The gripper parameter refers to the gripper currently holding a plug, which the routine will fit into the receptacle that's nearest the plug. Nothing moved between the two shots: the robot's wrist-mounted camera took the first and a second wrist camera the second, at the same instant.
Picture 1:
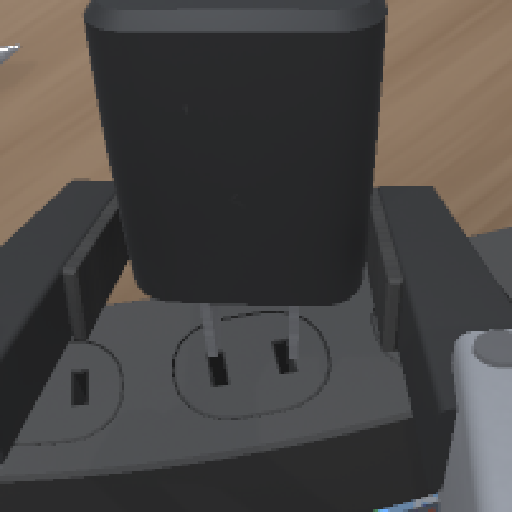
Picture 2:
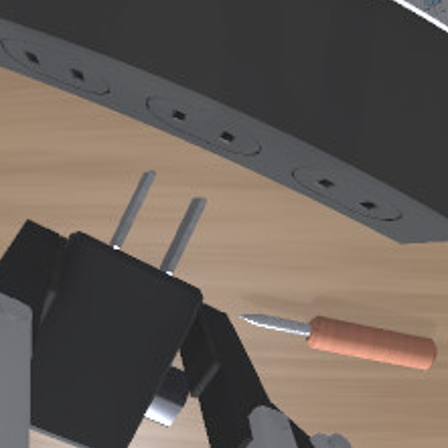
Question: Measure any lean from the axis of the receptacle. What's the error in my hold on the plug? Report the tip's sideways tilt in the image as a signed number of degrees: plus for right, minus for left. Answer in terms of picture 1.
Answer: -2°
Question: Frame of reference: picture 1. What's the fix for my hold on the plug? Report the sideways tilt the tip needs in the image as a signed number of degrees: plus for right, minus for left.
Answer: 2°
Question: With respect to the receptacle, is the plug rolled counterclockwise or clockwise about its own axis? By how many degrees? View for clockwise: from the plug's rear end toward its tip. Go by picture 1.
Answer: clockwise, 14°
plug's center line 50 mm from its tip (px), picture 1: [238, 72]
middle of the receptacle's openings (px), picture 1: [250, 362]
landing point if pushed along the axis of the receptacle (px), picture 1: [261, 398]
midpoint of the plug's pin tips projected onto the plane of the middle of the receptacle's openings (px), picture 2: [205, 117]
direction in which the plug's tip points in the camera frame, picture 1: [0.00, 0.85, 0.52]
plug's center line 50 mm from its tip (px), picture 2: [77, 388]
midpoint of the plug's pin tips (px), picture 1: [254, 344]
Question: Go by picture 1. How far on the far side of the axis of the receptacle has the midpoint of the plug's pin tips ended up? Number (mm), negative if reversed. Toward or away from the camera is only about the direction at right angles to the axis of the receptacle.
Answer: -8.3
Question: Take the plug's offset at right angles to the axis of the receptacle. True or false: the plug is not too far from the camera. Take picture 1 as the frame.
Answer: True
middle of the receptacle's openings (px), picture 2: [202, 127]
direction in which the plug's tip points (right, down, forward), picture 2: [0.44, -0.90, 0.00]
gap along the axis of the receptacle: 17.0 mm
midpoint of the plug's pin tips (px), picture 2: [175, 185]
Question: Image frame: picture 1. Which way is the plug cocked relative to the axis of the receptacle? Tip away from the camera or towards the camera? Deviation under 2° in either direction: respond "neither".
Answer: neither
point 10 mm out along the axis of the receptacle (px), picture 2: [186, 164]
